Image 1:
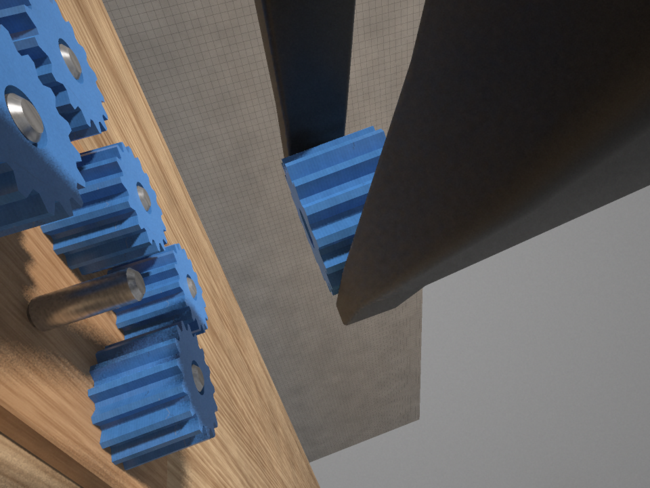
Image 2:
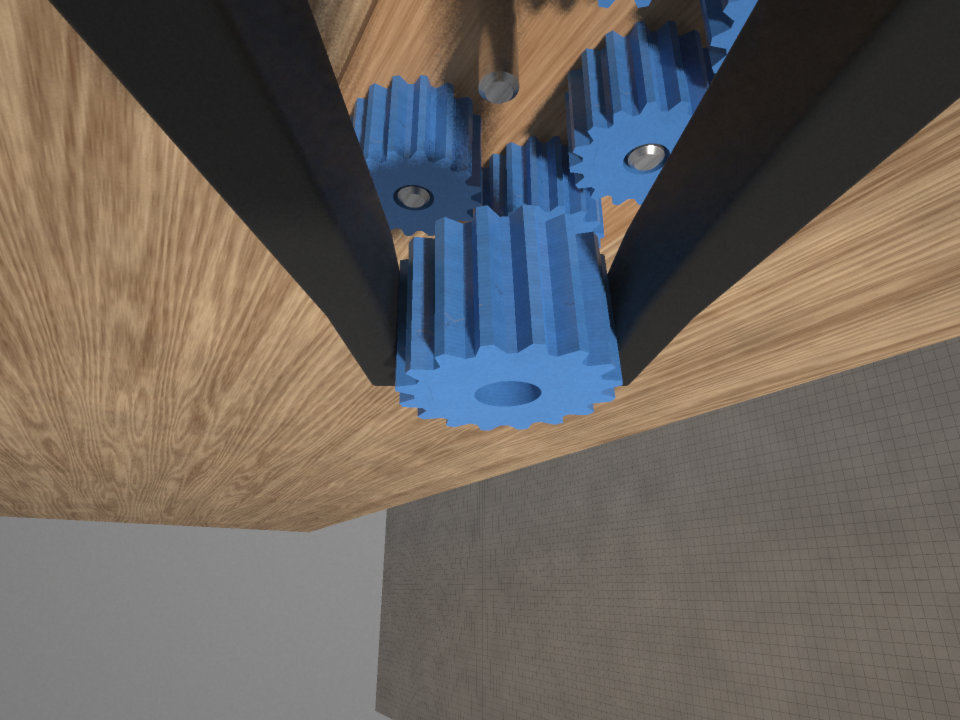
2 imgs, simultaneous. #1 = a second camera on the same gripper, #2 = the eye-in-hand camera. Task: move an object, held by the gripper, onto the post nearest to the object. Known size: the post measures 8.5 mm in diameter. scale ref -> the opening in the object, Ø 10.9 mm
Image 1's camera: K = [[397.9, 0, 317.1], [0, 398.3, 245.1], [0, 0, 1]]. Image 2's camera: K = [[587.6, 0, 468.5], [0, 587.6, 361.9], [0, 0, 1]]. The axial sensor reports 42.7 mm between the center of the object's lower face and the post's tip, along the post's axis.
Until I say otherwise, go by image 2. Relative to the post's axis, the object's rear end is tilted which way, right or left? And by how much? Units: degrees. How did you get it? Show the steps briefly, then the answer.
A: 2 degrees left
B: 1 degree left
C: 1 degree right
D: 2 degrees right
Leading end at (501, 271)
20 mm back along its center line: (506, 373)
If it were straight, that would be at (502, 376)
The difference has a component of 3.9 px right
At about 6.02 px/mm, that's 3.9 / 6.02 = 0.6 mm
Its rear end leans asin(0.6 / 20) = 2° that way, so its leading end points left
=> D
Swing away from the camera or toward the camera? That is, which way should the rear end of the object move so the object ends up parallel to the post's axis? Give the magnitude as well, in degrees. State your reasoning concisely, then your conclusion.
Leading end at (501, 271)
20 mm back along its center line: (506, 373)
If it were straight, that would be at (502, 376)
The difference has a component of 2.8 px toward the camera
At about 2.05 px/mm, that's 2.8 / 2.05 = 1.4 mm
Its rear end leans asin(1.4 / 20) = 4° that way, so its leading end points away from the camera
=> Away, 4 degrees
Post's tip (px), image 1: (140, 282)
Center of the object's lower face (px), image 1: (306, 228)
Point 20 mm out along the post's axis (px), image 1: (220, 256)
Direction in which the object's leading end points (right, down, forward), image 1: [-0.93, 0.36, -0.06]
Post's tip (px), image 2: (498, 92)
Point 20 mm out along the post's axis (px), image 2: (499, 171)
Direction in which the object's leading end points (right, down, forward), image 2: [-0.02, -0.90, 0.43]
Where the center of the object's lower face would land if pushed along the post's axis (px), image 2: (499, 90)
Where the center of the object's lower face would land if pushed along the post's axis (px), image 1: (139, 281)
